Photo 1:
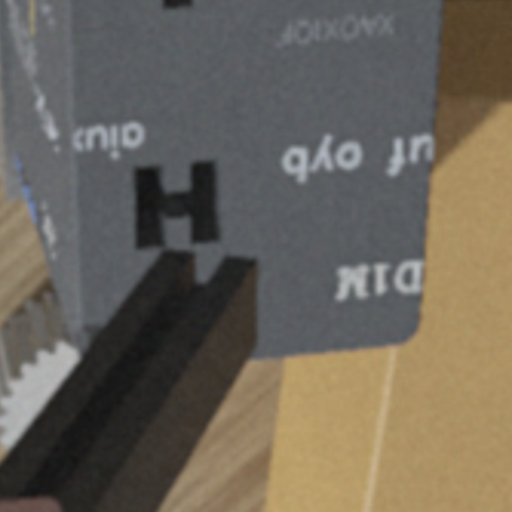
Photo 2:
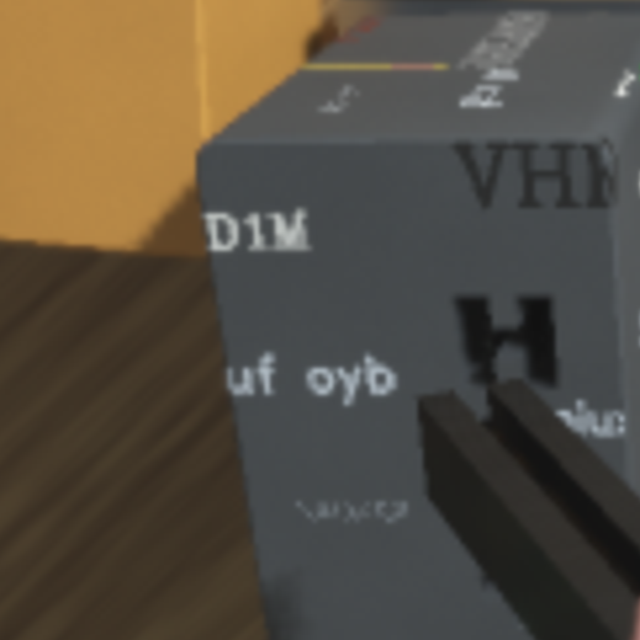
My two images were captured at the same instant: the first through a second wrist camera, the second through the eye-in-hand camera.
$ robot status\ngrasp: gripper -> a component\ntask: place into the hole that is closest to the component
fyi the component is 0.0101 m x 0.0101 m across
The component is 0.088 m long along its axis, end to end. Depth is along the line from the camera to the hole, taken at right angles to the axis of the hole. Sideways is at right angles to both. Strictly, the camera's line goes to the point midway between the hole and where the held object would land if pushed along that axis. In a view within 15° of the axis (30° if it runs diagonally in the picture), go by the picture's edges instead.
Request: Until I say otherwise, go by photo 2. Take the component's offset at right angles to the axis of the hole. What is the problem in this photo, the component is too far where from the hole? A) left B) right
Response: B

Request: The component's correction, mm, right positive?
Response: -1 mm

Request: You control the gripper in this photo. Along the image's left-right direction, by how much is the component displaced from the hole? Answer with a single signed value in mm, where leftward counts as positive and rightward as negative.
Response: -1 mm

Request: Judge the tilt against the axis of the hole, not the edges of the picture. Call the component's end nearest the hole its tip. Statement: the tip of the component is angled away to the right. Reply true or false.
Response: false
